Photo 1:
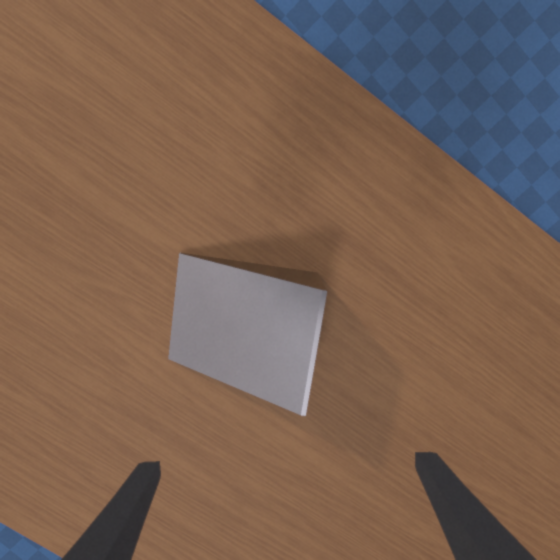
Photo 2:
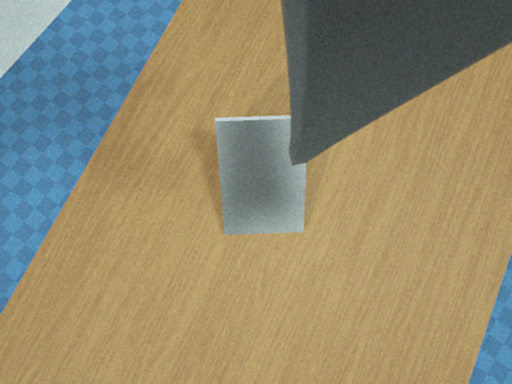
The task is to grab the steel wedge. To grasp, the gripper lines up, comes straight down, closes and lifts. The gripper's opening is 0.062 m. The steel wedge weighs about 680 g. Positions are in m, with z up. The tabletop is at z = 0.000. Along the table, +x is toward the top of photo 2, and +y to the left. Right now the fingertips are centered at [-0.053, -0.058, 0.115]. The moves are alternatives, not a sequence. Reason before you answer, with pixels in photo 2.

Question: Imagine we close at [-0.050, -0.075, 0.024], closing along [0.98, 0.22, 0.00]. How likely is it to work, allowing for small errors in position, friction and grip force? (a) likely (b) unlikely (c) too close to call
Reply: Open fingertips: [279, 99] and [301, 189]
Their height above the table: 0.024 m
Way in: clear.
The fingers overlap it by 0.018 m from their tips.
They meet a corner or a slope.
That's too steep for friction to hold.
Answer: b

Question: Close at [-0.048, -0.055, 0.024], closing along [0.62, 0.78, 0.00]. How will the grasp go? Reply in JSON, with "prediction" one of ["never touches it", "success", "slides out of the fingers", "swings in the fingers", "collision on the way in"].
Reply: Open fingertips: [223, 111] and [298, 169]
Their height above the table: 0.024 m
Way in: a finger hits the steel wedge at [300, 165].
Answer: {"prediction": "collision on the way in"}
